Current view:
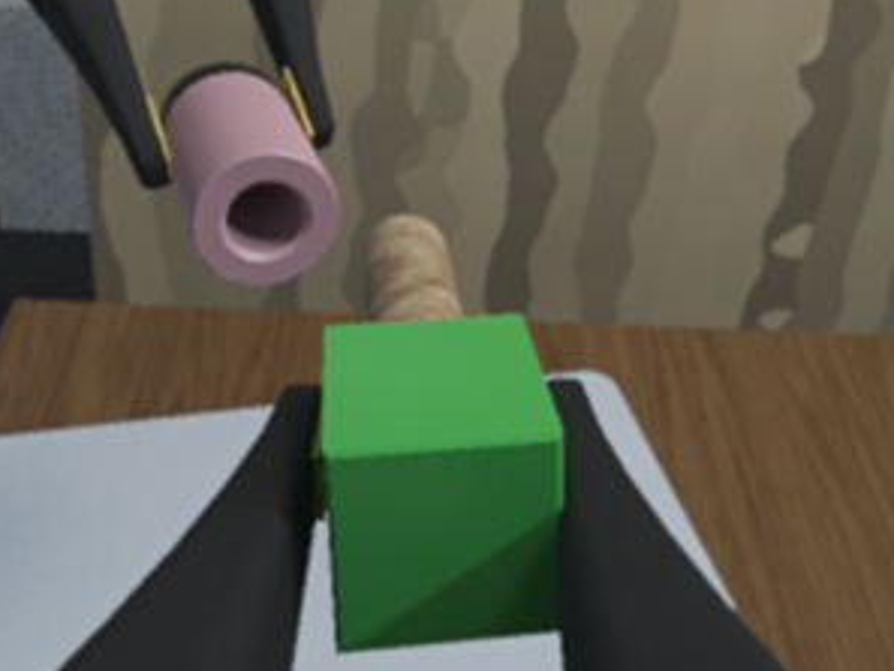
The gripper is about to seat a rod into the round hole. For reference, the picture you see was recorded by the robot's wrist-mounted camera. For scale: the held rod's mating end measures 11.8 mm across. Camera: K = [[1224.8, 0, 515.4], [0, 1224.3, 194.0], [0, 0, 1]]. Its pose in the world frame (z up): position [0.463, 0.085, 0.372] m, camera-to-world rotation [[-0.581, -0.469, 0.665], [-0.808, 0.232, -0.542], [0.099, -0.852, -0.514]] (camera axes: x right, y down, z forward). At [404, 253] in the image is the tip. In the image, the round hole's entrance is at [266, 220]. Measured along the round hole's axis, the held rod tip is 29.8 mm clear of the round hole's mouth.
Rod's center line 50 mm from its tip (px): [429, 423]
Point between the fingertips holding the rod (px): [434, 407]
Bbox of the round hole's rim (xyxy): [226, 184, 306, 255]
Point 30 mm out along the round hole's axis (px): [307, 317]
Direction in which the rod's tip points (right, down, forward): [-0.14, -0.30, 0.94]
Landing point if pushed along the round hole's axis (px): [351, 166]
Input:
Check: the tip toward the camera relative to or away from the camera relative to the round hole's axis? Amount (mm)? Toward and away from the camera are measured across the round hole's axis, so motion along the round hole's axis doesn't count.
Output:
Toward, 2 mm
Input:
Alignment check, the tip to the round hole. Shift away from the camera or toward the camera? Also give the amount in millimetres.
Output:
Away, 2 mm
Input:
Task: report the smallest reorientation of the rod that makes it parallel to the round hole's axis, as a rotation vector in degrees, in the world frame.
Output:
[-1, -9, 13]
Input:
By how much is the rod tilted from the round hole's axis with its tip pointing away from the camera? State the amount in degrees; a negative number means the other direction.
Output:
13
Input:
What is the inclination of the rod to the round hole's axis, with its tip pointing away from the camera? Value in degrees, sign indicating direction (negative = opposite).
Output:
13
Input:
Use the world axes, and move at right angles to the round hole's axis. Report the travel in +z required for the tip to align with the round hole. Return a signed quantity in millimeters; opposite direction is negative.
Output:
-8
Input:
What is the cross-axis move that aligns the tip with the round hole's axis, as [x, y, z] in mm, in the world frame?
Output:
[2.8, 13.6, -8.1]
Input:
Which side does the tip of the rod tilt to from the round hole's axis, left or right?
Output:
Right
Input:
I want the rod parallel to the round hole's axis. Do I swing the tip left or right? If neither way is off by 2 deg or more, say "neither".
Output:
Left
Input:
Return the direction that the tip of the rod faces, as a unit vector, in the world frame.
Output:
[0.85, -0.47, -0.24]
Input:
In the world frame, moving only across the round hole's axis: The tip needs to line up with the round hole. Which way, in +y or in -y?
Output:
+y
